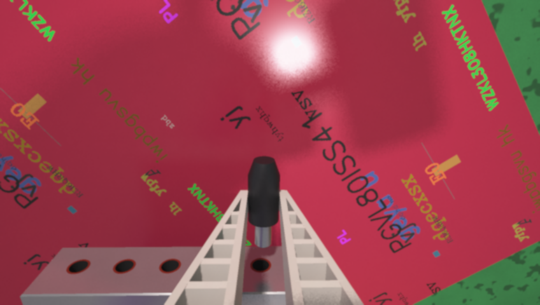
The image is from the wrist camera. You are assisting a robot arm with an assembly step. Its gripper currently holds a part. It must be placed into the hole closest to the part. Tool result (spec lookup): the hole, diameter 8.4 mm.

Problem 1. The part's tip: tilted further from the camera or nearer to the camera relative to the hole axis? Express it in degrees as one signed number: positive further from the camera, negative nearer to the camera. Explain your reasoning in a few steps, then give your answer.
Tip at (263, 244)
30 mm back along its center line: (263, 187)
If it were straight, that would be at (263, 188)
The difference has a component of 0.6 px further from the camera
At about 1.08 px/mm, that's 0.6 / 1.08 = 0.6 mm
Its rear end leans asin(0.6 / 30) = 1° that way, so its tip points nearer to the camera
Final answer: -1
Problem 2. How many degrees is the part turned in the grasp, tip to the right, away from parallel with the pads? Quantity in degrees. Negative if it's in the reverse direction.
-1
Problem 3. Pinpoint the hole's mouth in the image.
(260, 265)
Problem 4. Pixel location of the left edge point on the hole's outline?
(252, 265)
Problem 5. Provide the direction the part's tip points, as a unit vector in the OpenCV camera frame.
[-0.02, 0.93, 0.36]
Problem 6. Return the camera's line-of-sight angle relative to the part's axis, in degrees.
53°
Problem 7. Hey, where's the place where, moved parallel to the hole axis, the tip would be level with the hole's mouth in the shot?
(263, 265)
